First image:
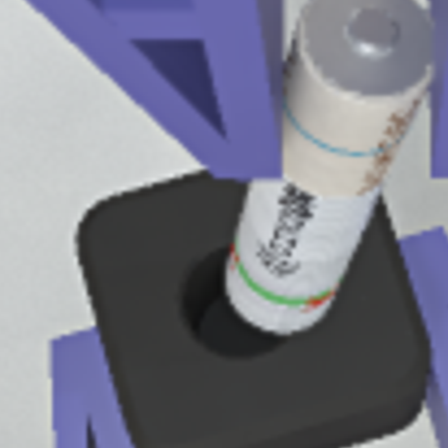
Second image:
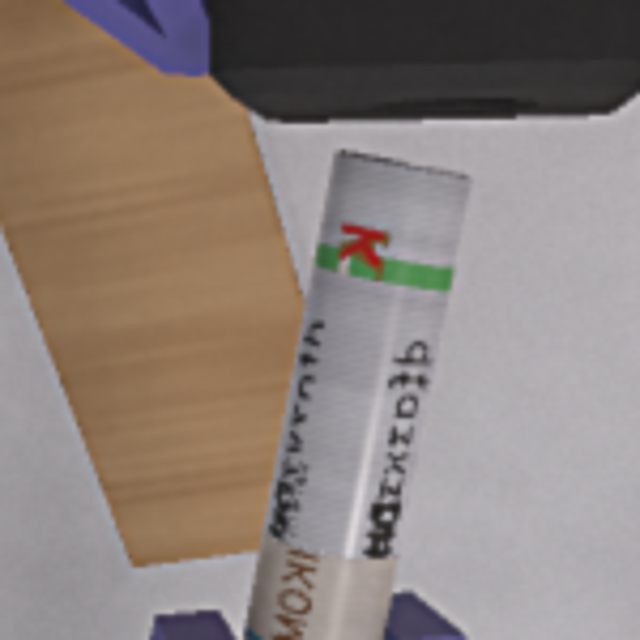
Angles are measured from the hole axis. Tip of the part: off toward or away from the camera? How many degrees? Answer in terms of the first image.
Toward, 3°
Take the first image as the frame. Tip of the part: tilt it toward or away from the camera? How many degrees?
Away, 3°
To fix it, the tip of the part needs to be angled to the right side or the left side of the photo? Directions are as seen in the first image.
It needs to be angled to the right side.
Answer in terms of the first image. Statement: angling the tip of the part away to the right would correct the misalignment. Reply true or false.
true
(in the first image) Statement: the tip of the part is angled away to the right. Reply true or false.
false
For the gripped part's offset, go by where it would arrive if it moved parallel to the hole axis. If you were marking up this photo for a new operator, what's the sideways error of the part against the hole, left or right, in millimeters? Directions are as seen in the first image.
Right, 3.9 mm
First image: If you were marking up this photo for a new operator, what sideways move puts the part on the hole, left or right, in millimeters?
Left, 3.9 mm
